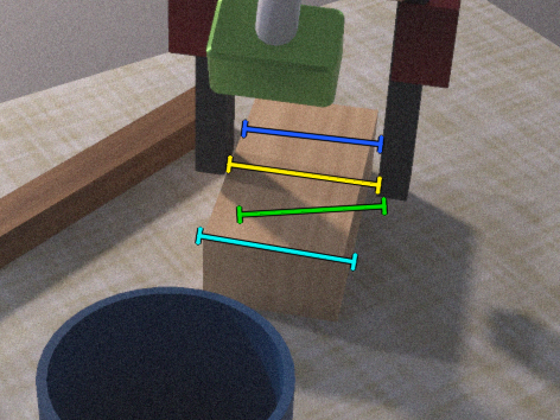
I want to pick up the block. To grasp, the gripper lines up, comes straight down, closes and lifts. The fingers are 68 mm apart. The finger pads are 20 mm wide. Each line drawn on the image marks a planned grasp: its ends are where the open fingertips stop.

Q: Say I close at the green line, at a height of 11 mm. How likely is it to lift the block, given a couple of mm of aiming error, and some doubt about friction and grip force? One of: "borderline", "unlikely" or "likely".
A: unlikely
